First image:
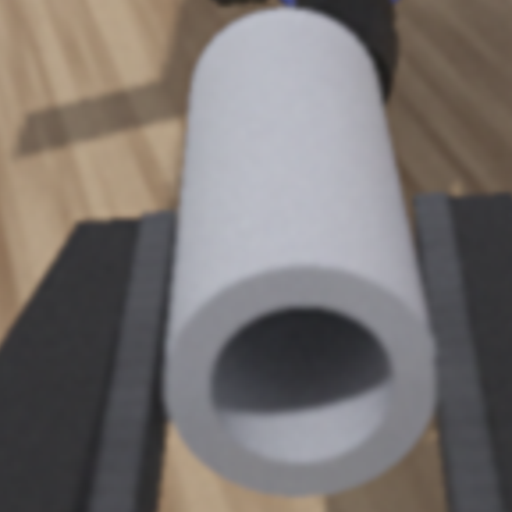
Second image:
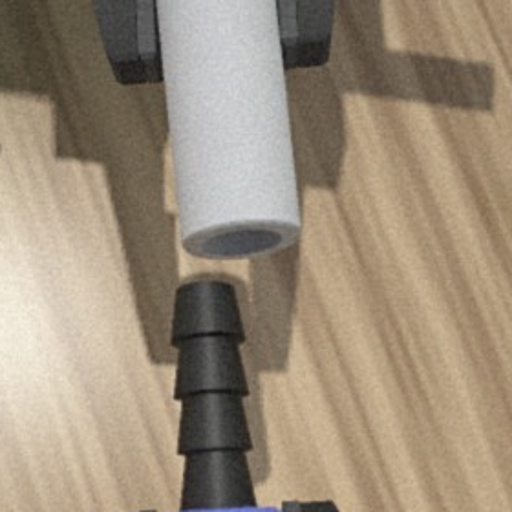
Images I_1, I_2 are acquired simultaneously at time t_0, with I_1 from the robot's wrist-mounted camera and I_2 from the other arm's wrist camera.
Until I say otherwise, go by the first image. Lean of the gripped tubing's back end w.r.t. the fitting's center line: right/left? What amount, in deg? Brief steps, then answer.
Leading end at [284, 95]
30 mm back along its center line: [300, 355]
If it were straight, that would be at [279, 400]
The difference has a component of 22.5 px right
At about 22.21 px/mm, that's 22.5 / 22.21 = 1.0 mm
Its back end leans asin(1.0 / 30) = 2° that way, so its leading end points left
So: Right, 2°
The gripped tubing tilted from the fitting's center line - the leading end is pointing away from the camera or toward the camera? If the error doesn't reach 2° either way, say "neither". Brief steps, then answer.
If it were straight, the gripped tubing would be seen about 27° from end-on
It's seen about 23° from end-on
Its back end leans 27 - 23 = 4° toward the camera, so its leading end points away from the camera
So: Away
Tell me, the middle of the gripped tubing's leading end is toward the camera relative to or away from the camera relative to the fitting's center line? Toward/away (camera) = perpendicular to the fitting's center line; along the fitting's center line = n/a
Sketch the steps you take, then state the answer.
The first image: leading end at [284, 95], fitting at [348, 84]
The second image: leading end at [241, 243], fitting at [205, 290]
Let g be the gap along the axis, d the offset away from the first image's camera, and s the offset to the right in the first image
s ≈ -4.1 mm
In the first image it looks 0.4 mm out along the axis: 0.46 g + 0.89 d + 0.04 s = 0.4
In the second image it looks 4.4 mm out along the axis: 0.95 g - 0.31 d - 0.04 s = 4.4
Solving: g = 4.0 mm, d = -1.4 mm
So: Toward
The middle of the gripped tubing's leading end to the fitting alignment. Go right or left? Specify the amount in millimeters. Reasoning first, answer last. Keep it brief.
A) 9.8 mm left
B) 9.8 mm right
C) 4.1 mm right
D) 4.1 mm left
Leading end at [284, 95], fitting at [348, 84]
Gap along the axis ≈ 4.0 mm
Pushed straight on, it lands at [285, 67]
Its miss has a component of 62.4 px left
Scale that way ≈ 15.07 px/mm
Offset = 62.4 / 15.07 = 4.1 mm
So: C
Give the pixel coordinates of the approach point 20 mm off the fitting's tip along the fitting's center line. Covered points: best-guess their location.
[359, 251]
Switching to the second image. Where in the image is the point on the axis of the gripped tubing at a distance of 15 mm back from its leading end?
[225, 94]
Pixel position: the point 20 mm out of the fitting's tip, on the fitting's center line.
[193, 103]
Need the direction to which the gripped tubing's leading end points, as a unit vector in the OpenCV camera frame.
[0.11, 0.99, -0.03]
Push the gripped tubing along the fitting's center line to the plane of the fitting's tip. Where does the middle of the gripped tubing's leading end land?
[244, 282]
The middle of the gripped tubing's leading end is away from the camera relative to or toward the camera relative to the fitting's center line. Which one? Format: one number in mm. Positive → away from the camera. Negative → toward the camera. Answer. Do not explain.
-1.8
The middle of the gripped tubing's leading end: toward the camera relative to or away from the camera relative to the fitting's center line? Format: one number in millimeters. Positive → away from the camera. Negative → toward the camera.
-1.8
